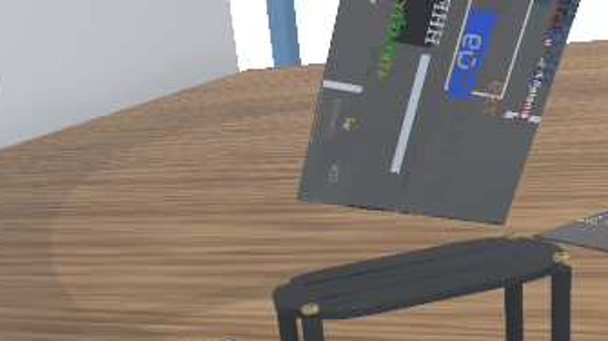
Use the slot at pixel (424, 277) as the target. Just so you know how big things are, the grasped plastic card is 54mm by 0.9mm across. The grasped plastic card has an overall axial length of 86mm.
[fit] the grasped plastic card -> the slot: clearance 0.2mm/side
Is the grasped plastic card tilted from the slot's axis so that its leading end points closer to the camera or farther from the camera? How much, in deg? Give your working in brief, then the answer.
If it were straight, the grasped plastic card would be seen about 77° from end-on
It's seen about 74° from end-on
Its rear end leans 77 - 74 = 3° closer to the camera, so its leading end points farther from the camera
Answer: farther, 3°
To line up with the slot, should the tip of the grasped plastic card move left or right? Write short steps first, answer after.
Leading end at (404, 213), slot at (424, 277)
Gap along the axis ≈ 17.4 mm
Pushed straight in, it lands at (409, 284)
Its miss has a component of 15.7 px left
Scale that way ≈ 4.09 px/mm
Offset = 15.7 / 4.09 = 3.8 mm
Answer: right
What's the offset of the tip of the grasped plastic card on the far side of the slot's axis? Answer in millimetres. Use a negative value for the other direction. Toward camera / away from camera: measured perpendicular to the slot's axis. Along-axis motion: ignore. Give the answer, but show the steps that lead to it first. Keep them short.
Leading end at (404, 213), slot at (424, 277)
Gap along the axis ≈ 17.4 mm
Pushed straight in, it lands at (409, 284)
Its miss has a component of 6.5 px closer to the camera
Scale that way ≈ 1.23 px/mm
Offset = 6.5 / 1.23 = 5.3 mm
Answer: -5.3
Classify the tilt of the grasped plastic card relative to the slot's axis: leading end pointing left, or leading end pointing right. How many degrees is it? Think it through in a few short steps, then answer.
Leading end at (404, 213)
30 mm back along its center line: (441, 81)
If it were straight, that would be at (394, 76)
The difference has a component of 46.1 px right
At about 4.6 px/mm, that's 46.1 / 4.6 = 10.0 mm
Its rear end leans asin(10.0 / 30) = 19° that way, so its leading end points left
Answer: left, 19°
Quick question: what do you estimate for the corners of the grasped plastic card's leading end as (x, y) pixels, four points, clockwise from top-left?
(302, 200), (497, 224), (499, 225), (303, 201)
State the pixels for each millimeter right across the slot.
4.1
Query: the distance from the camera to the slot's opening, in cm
24.9 cm
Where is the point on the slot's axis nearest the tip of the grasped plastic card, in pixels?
(420, 206)
